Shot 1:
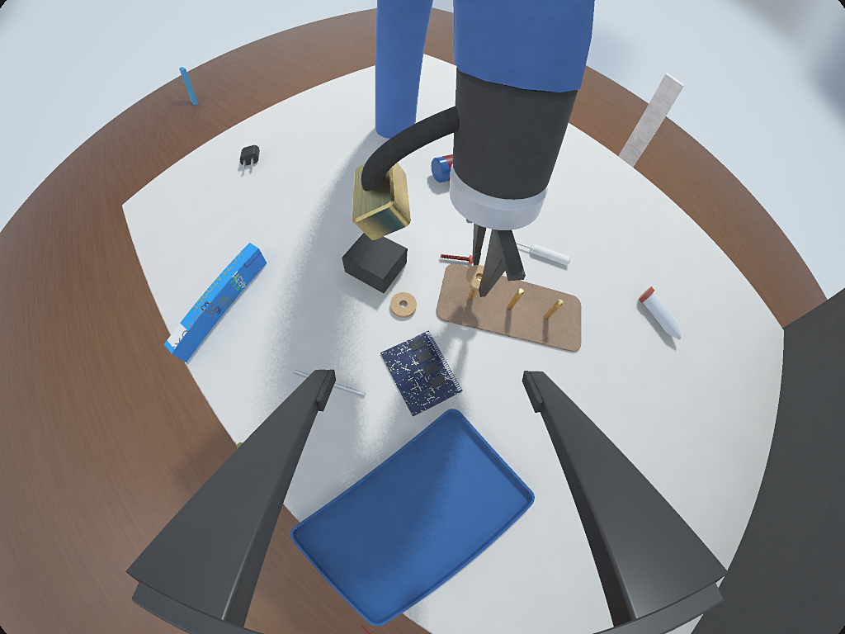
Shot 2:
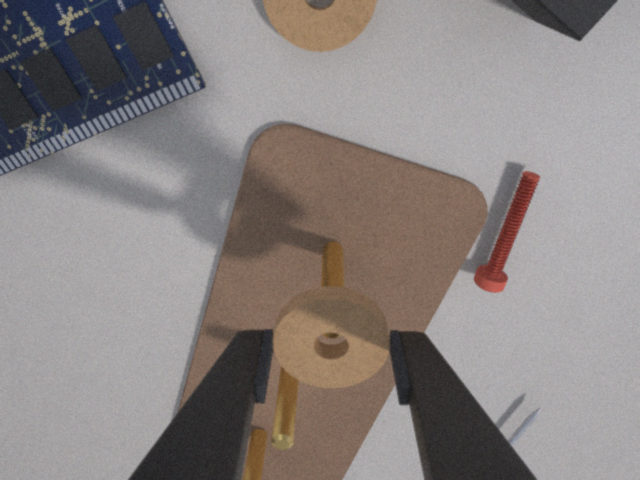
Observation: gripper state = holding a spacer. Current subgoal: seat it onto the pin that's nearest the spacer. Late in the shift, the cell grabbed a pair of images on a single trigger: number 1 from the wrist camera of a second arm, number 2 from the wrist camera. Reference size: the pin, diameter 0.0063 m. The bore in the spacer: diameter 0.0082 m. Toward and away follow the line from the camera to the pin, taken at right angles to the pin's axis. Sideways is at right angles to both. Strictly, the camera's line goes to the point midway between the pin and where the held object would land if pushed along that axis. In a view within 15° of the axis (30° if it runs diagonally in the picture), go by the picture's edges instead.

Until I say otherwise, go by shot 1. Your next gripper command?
It's lined up and straight, so guide it straight on.
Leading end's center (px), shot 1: [478, 279]
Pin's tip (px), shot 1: [478, 279]
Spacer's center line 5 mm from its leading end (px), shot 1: [480, 276]
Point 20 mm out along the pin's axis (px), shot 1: [483, 268]
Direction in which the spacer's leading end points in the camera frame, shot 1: [-0.08, 0.42, 0.90]
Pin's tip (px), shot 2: [331, 331]
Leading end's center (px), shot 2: [331, 331]
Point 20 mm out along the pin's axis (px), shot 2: [331, 394]
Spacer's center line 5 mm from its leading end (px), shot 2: [331, 345]
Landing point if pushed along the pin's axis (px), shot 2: [331, 331]
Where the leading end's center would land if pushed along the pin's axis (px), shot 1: [478, 279]
